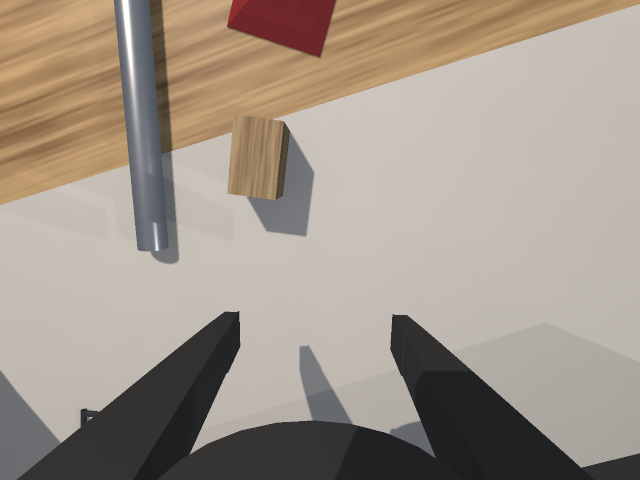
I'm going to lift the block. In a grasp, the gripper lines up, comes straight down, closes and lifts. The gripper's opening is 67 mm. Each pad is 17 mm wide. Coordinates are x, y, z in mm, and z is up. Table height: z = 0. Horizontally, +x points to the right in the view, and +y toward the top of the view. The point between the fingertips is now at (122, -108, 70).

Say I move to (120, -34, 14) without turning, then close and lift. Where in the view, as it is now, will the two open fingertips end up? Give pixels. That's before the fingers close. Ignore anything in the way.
(253, 162) and (372, 164)

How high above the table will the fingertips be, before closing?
14 mm

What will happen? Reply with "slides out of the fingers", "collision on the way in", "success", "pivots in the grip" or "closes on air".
collision on the way in
